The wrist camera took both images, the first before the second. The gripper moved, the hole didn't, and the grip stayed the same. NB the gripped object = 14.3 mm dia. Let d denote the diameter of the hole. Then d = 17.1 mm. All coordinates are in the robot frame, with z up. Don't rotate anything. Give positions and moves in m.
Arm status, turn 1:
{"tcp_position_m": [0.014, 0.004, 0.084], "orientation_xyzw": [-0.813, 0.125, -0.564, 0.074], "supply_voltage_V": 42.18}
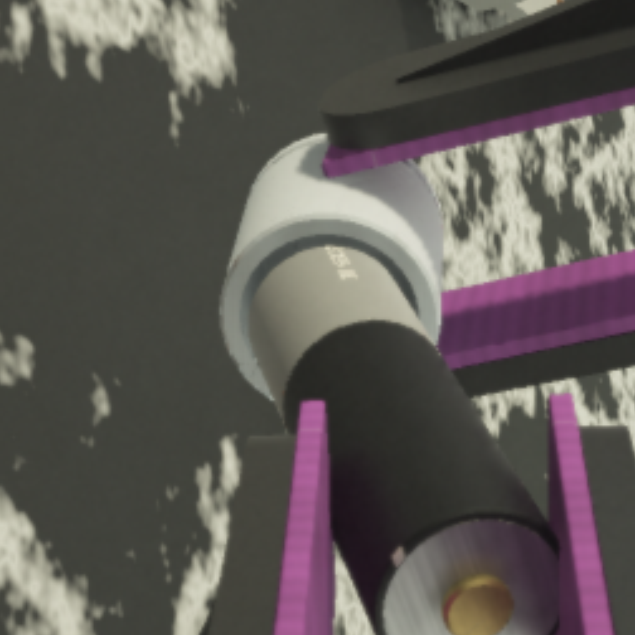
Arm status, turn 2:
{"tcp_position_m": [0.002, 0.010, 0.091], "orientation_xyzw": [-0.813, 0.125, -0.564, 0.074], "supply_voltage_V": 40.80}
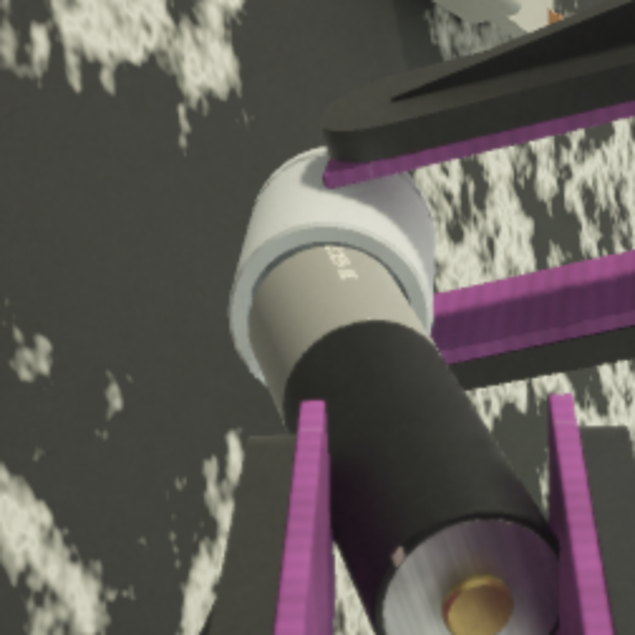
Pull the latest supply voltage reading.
40.80 V
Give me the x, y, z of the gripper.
[0.002, 0.010, 0.091]
